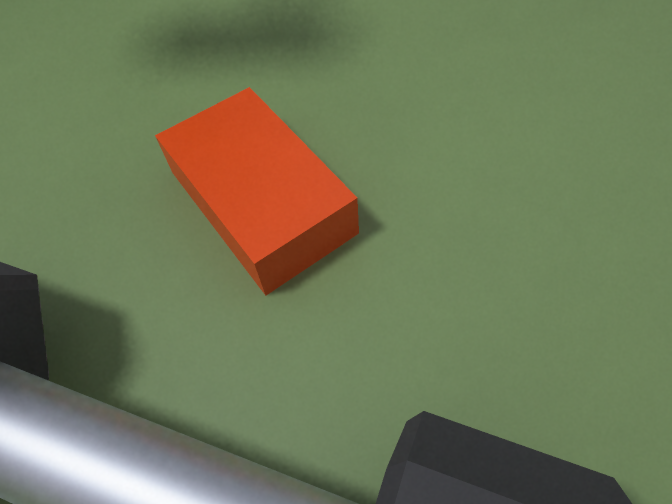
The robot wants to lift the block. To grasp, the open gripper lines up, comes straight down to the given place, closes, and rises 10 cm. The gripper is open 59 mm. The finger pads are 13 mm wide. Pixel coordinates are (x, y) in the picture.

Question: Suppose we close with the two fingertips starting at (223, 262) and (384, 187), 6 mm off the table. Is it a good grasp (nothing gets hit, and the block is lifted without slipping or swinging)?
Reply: Yes.
